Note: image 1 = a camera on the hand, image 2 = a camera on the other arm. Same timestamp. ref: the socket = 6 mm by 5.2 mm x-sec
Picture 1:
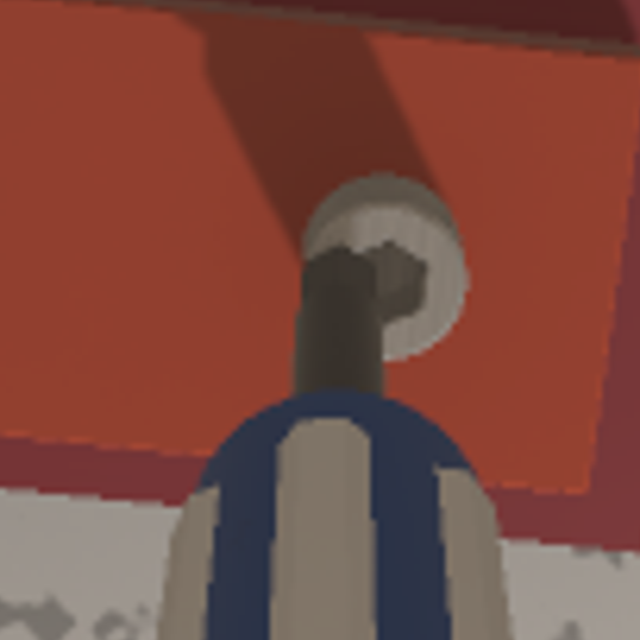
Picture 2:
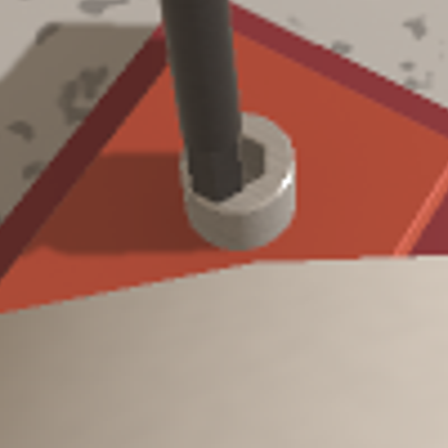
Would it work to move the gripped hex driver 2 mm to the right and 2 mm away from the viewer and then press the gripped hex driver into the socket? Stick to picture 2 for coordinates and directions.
No. Turn the gripped hex driver 4° clockwise, as seen from its tail end. Then make that move, and guide it straight in.
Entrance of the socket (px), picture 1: [385, 282]
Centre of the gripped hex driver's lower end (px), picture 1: [338, 282]
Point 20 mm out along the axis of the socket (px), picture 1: [395, 374]
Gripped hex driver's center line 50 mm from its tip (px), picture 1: [338, 552]
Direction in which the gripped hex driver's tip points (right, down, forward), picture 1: [0.03, -0.29, 0.96]
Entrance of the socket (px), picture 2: [237, 160]
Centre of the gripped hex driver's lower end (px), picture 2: [218, 179]
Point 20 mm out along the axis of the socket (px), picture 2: [225, 43]
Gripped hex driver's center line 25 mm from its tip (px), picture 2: [198, 34]
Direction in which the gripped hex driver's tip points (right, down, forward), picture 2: [0.00, 0.65, 0.76]
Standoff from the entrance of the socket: 1 mm
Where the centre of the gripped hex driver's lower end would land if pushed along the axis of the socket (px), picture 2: [218, 185]
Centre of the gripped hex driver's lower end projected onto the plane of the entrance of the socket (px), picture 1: [338, 277]
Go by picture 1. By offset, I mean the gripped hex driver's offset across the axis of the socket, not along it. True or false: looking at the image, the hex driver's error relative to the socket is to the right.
False
